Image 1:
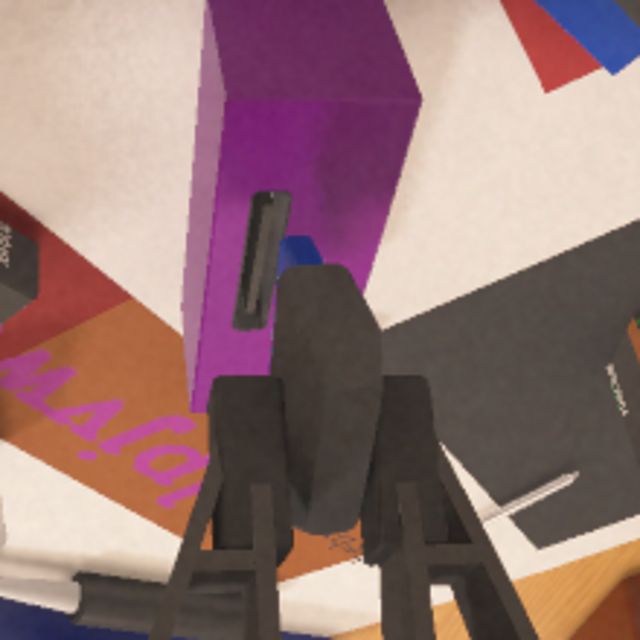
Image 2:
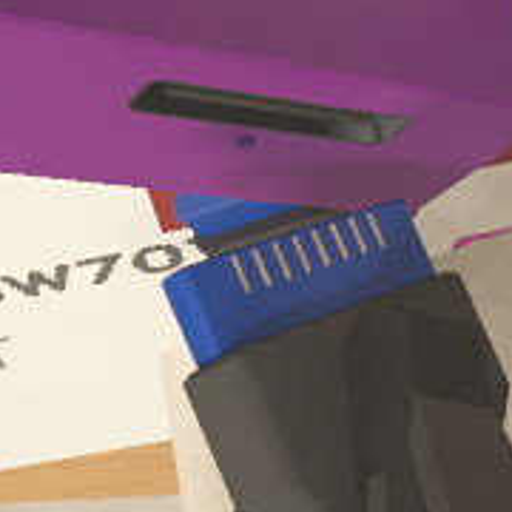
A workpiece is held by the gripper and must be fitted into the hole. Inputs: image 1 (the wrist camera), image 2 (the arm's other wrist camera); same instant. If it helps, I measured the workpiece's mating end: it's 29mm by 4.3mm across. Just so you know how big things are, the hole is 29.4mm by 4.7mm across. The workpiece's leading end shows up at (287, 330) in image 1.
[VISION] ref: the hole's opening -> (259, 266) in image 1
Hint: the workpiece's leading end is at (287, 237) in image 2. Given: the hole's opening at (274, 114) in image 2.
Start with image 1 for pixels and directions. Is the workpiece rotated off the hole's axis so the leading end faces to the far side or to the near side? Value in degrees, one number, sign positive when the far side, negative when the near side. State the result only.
18
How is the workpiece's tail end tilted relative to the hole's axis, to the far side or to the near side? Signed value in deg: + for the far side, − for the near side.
-18
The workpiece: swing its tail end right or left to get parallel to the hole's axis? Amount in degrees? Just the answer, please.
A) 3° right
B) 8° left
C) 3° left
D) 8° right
B
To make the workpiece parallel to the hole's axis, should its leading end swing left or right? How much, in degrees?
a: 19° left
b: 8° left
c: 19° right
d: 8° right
d
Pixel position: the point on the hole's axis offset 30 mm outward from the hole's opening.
(287, 453)
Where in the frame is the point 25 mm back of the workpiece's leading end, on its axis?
(338, 455)
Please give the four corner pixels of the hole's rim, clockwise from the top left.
(254, 192), (290, 192), (263, 328), (233, 329)
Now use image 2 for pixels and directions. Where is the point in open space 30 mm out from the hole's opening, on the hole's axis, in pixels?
(335, 415)
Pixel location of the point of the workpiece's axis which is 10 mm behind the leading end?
(330, 335)
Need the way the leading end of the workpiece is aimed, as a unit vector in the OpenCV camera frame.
[-0.39, -0.92, 0.09]
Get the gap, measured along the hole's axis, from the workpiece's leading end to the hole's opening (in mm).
12 mm
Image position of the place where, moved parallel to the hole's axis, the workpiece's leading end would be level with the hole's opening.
(265, 127)
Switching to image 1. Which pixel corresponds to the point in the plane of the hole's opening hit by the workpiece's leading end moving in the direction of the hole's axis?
(276, 263)
